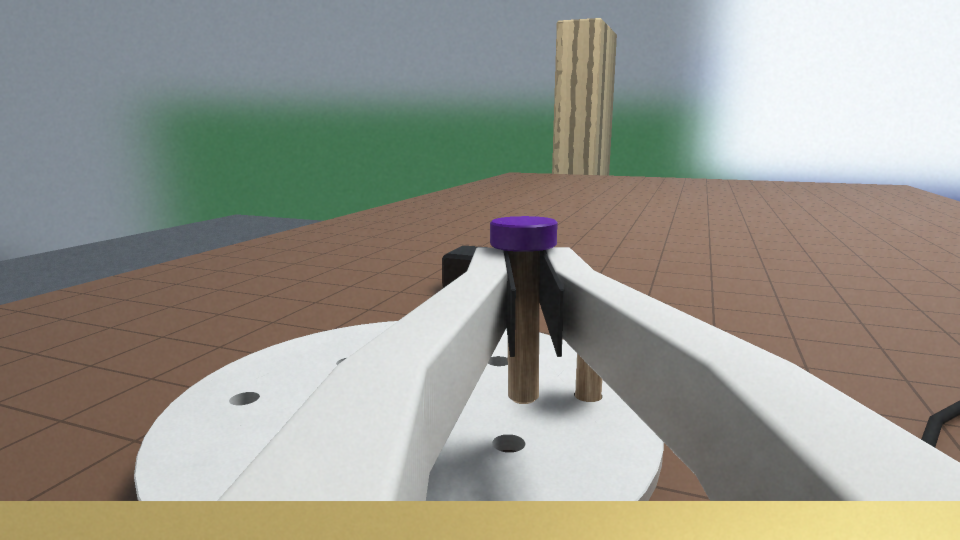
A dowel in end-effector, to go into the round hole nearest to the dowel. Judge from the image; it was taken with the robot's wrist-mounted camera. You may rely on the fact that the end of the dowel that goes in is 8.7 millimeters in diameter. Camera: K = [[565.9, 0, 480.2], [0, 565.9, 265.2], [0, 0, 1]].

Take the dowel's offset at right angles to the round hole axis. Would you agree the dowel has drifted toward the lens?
No
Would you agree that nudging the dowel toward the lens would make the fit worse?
No
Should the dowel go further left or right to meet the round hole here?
left
